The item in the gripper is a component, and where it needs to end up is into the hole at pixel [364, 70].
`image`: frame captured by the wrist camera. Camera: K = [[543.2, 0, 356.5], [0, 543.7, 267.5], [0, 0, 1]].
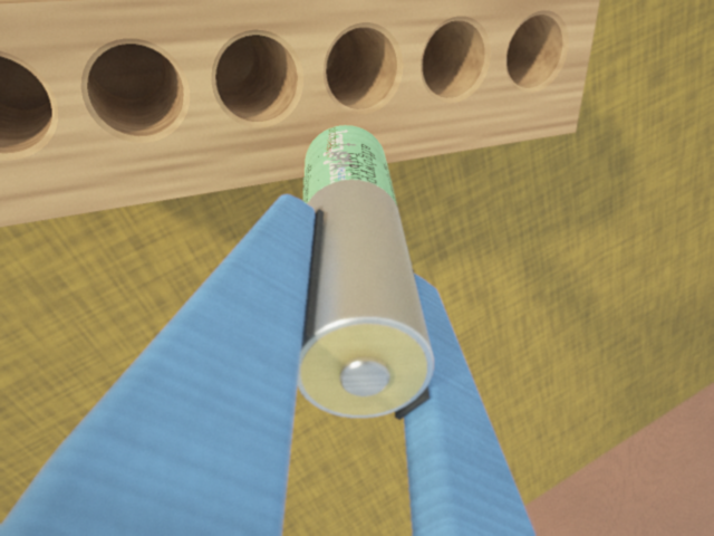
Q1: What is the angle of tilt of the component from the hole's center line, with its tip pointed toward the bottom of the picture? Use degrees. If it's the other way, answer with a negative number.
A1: -15
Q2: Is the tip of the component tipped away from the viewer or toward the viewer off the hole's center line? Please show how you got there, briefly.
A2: Tip at [345, 163]
50 mm back along its center line: [357, 300]
If it were straight, that would be at [469, 261]
The difference has a component of 61.0 px toward the viewer
At about 5.06 px/mm, that's 61.0 / 5.06 = 12.1 mm
Its back end leans asin(12.1 / 50) = 14° that way, so its tip points away from the viewer
Answer: away
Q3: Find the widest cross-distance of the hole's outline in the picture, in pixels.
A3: 83 px
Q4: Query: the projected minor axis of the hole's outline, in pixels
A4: 70 px
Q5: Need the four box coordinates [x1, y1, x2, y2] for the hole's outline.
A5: [327, 27, 398, 110]
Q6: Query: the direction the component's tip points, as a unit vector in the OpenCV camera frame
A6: [-0.05, -0.57, 0.82]
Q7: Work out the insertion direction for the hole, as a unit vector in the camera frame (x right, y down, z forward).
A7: [-0.40, -0.45, 0.80]
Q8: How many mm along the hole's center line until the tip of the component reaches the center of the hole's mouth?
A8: 14.1 mm
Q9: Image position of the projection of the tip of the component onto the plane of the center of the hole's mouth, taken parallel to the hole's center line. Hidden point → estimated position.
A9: [323, 146]
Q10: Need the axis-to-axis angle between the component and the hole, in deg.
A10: 21 deg
